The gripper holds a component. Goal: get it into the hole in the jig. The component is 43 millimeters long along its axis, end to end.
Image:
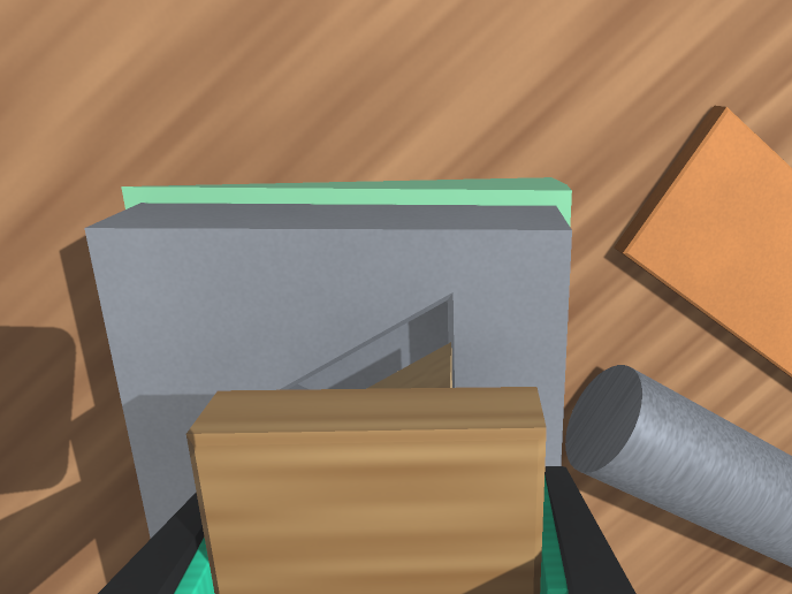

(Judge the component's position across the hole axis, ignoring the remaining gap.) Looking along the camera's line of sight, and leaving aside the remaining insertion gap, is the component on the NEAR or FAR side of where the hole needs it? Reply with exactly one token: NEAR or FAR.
FAR
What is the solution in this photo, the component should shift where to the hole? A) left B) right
A
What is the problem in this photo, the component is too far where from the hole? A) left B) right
B
